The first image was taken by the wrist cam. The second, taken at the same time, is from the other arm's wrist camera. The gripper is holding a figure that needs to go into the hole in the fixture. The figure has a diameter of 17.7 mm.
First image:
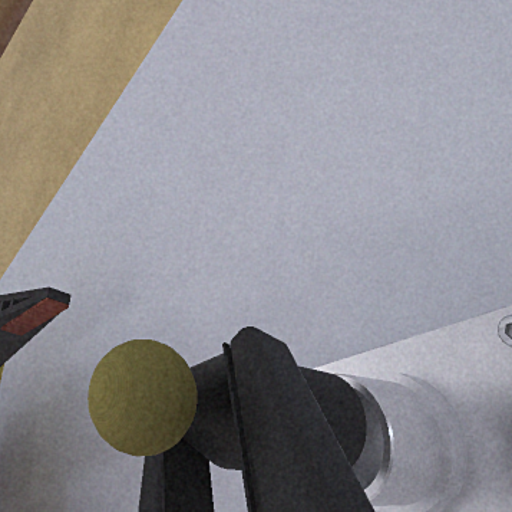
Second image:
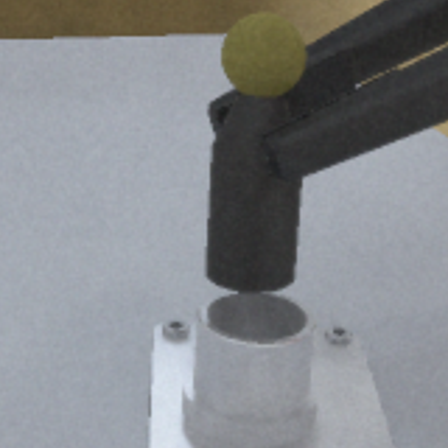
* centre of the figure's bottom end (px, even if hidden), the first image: [325, 422]
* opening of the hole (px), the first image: [338, 436]
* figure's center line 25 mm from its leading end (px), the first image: [233, 408]
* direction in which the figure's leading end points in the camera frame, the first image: [0.77, 0.33, 0.55]
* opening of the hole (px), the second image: [257, 315]
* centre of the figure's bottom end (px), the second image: [250, 276]
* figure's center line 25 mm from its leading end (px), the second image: [257, 154]
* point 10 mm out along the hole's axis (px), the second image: [261, 269]
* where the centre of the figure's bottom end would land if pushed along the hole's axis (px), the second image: [247, 307]
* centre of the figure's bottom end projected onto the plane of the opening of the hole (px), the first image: [349, 424]
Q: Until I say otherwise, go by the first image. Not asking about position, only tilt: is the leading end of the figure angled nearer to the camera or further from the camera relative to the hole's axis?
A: further
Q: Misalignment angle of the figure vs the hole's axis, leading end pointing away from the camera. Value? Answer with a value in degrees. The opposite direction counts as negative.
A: 4
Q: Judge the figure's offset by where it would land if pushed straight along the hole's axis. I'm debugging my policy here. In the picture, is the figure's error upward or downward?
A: Upward
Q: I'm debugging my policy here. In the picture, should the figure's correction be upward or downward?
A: Downward
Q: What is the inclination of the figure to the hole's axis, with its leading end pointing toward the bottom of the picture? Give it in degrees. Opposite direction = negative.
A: 2
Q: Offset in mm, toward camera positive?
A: 2.5 mm
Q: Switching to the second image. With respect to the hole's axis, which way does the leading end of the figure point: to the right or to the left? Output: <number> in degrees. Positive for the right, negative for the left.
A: 1
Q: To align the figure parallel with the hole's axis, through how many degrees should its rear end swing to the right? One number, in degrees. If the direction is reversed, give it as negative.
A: 1
